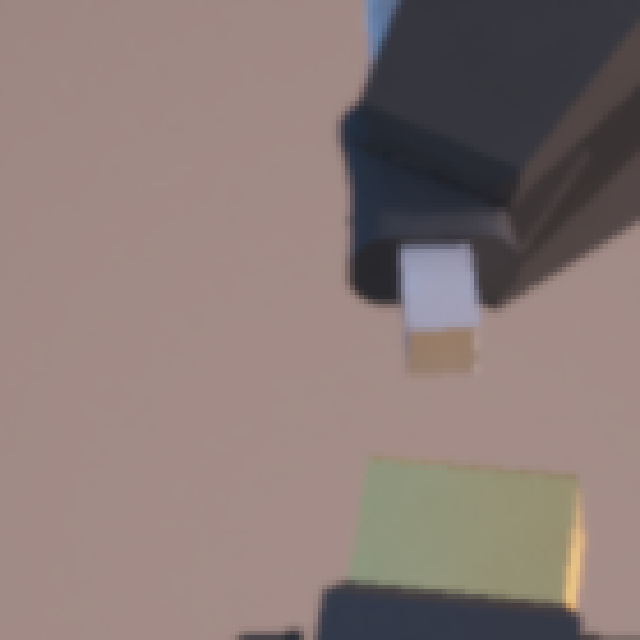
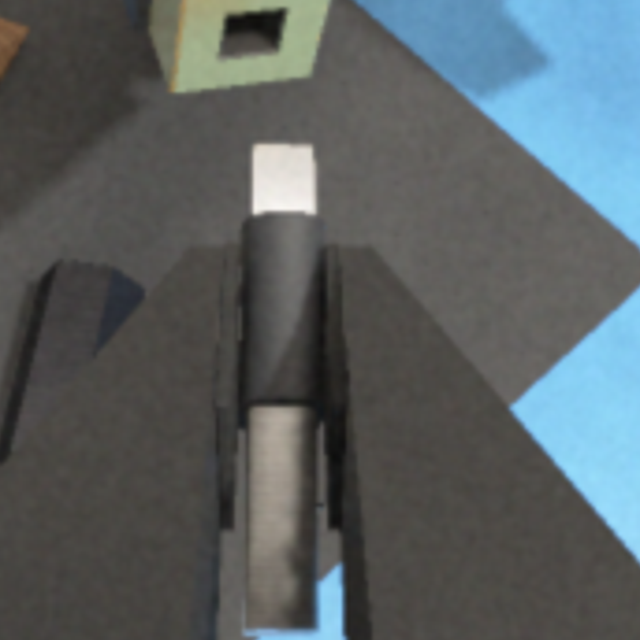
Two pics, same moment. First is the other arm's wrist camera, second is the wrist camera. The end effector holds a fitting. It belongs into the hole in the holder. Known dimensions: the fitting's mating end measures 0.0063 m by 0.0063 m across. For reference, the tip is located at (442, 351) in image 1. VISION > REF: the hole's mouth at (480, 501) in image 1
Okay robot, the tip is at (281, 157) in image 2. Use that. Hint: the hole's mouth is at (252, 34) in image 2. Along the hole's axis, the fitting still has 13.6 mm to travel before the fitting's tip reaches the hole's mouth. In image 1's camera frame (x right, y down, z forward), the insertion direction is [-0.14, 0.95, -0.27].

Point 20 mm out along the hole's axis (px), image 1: (510, 291)
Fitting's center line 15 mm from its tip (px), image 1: (429, 230)
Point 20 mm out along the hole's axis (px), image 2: (308, 172)
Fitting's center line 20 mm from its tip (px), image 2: (281, 333)
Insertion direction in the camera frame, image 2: [-0.29, -0.79, 0.54]
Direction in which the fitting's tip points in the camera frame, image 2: [0.00, -0.92, 0.40]
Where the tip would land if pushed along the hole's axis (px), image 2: (246, 66)
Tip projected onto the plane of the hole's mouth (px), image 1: (420, 495)
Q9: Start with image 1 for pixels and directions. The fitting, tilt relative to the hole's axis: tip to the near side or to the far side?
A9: Near side
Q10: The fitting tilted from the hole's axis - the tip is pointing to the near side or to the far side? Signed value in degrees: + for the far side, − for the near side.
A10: -17.2
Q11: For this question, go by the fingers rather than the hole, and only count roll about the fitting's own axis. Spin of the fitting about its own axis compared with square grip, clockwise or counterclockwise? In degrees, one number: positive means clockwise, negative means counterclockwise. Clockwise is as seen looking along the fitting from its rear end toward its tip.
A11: 4.3
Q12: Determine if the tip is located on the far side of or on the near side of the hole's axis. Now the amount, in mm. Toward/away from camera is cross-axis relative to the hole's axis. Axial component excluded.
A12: 0.8 mm to the far side
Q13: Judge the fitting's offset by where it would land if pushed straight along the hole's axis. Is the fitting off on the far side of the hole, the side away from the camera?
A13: Yes
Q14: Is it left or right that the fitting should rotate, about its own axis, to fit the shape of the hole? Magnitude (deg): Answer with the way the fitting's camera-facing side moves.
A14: 6.6° left
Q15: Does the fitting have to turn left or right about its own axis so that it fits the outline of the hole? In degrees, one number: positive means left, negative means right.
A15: 6.6
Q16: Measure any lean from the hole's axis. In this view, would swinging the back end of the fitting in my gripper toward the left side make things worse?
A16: Yes
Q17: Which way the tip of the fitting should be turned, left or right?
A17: It should be turned to the left.
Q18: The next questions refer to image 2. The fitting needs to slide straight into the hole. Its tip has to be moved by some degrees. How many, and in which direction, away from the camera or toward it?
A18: 7.3 degrees, away from the camera.
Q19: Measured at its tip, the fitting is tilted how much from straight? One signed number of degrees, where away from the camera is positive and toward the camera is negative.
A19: -7.3°
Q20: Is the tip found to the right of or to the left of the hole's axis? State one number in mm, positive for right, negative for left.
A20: -2.0
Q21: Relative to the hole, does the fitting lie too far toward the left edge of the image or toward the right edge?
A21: It lies too far toward the left edge.
